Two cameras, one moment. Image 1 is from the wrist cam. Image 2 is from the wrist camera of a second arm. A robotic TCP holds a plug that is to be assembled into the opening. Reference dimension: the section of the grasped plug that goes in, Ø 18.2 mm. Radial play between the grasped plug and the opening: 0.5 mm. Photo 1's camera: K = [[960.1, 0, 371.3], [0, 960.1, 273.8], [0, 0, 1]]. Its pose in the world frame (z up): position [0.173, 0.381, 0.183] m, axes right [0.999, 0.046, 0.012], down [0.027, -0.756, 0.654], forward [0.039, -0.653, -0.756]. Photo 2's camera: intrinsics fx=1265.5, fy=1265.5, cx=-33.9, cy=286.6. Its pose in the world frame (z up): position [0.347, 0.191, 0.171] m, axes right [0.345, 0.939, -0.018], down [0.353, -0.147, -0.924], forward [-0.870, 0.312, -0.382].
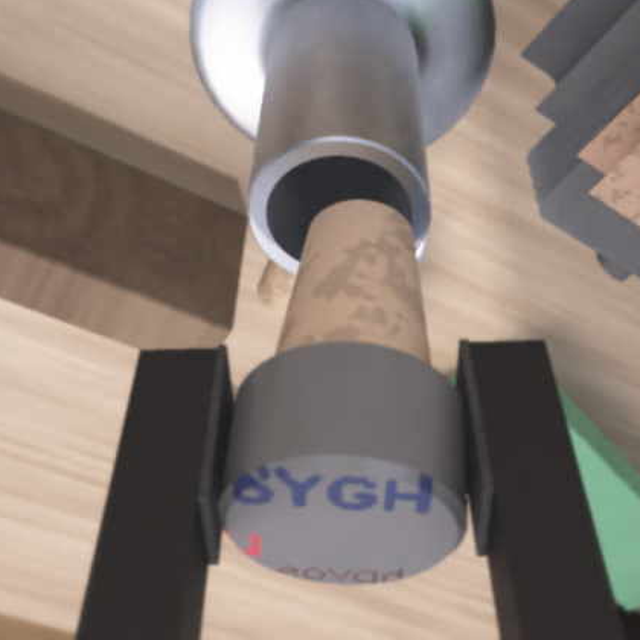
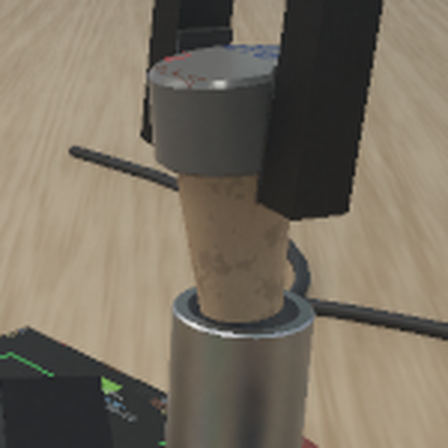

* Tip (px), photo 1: [360, 239]
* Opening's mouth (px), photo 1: [339, 216]
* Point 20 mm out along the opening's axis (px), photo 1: [336, 322]
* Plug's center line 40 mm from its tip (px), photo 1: [343, 512]
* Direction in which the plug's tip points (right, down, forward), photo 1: [0.04, -0.73, 0.69]
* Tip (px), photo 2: [241, 305]
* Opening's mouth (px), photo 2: [242, 306]
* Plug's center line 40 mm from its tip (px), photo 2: [229, 75]
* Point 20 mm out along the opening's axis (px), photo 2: [250, 197]
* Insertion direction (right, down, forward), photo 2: [0.02, 0.92, 0.38]
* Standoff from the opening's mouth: 1.8 mm
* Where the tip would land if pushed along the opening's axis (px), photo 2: [240, 315]
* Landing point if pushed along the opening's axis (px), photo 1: [360, 230]

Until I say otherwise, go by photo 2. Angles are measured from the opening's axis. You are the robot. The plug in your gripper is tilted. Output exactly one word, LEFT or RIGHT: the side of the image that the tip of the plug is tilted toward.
RIGHT

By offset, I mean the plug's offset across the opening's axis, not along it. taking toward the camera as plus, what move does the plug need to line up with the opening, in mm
-3.7 mm
